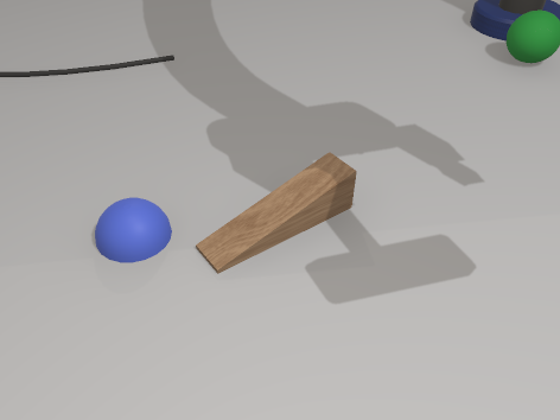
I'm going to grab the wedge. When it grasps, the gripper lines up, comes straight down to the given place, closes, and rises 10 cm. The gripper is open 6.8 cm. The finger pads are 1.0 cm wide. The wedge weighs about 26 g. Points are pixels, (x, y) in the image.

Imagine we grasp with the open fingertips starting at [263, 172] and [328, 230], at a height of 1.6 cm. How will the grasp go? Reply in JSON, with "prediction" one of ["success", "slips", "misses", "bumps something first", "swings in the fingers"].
{"prediction": "success"}
